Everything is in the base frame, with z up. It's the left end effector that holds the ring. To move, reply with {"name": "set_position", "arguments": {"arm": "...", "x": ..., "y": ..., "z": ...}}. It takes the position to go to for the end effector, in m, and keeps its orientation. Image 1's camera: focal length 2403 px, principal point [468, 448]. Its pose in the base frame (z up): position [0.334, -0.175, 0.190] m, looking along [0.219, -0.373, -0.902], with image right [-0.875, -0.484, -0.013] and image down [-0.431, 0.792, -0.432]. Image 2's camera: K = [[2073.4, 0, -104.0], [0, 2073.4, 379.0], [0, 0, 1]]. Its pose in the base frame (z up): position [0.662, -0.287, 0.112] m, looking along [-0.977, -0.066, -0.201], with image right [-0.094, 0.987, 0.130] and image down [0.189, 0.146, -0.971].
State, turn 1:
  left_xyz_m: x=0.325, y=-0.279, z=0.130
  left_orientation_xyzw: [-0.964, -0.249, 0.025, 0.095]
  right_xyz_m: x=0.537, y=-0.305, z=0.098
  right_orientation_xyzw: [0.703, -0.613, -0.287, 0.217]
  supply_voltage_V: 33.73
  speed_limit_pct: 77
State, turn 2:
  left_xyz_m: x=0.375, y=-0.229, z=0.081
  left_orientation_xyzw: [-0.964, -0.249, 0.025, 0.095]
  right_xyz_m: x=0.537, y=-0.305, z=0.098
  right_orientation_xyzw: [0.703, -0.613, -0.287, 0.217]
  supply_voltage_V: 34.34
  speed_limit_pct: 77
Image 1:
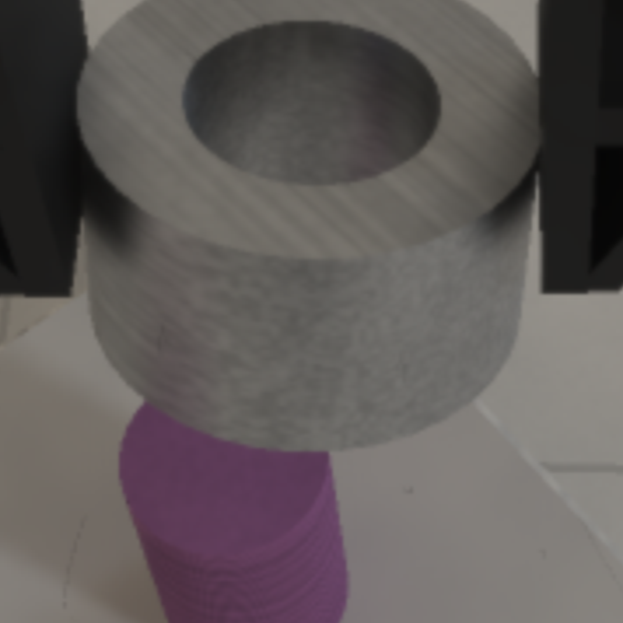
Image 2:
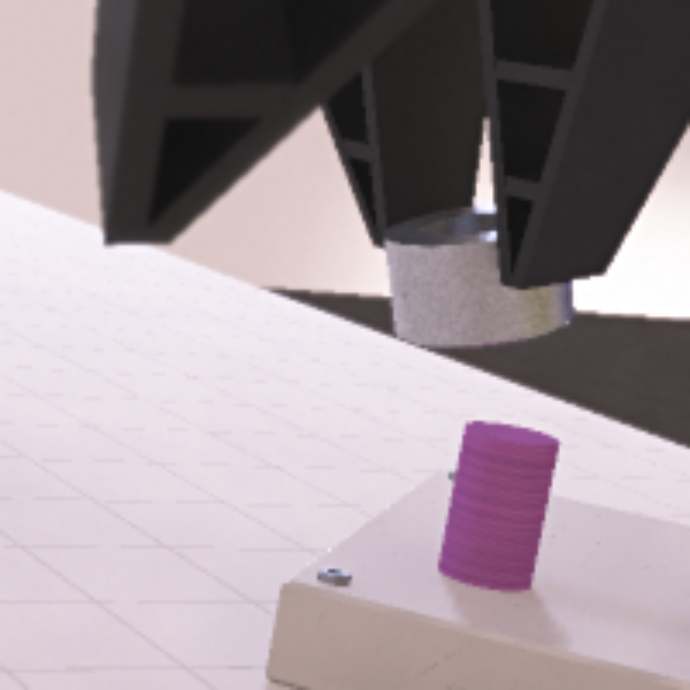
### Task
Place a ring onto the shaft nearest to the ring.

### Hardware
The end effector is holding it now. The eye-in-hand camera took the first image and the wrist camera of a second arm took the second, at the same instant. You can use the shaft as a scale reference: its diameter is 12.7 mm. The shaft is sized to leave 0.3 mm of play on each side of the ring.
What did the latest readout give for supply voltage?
34.34 V
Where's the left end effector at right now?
x=0.375, y=-0.229, z=0.081
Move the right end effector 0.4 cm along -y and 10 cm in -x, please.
{"name": "set_position", "arguments": {"arm": "right", "x": 0.437, "y": -0.309, "z": 0.098}}
